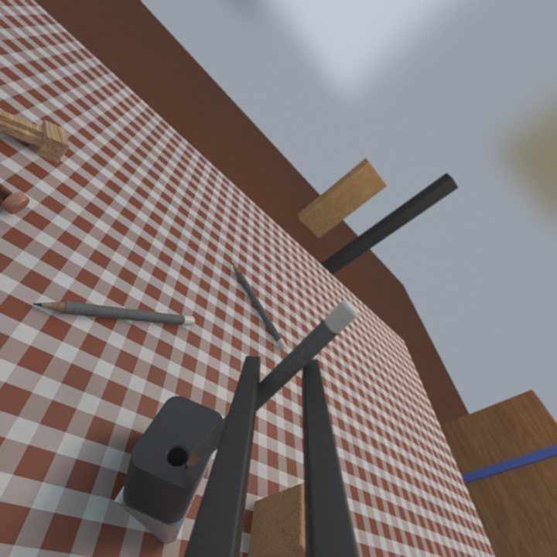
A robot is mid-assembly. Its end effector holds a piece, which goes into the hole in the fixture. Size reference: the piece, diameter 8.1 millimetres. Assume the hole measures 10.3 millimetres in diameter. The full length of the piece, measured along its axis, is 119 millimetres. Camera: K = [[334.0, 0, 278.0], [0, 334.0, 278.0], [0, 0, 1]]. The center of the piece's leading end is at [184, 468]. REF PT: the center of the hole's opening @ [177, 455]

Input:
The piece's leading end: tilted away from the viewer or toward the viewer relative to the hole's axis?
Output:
toward

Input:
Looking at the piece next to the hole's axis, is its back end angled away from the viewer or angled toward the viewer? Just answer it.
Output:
away

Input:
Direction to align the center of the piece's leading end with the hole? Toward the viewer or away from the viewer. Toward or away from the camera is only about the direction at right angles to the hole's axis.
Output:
away

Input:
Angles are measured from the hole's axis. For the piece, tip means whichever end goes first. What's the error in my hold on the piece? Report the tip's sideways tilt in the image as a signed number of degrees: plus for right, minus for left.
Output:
-20°

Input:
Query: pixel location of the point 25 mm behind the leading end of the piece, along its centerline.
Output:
[212, 441]

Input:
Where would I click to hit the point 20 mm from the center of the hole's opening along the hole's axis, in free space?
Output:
[185, 430]

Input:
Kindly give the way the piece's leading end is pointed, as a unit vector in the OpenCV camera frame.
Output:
[-0.63, 0.70, 0.33]

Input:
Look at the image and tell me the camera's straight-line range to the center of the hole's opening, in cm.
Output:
20.0 cm
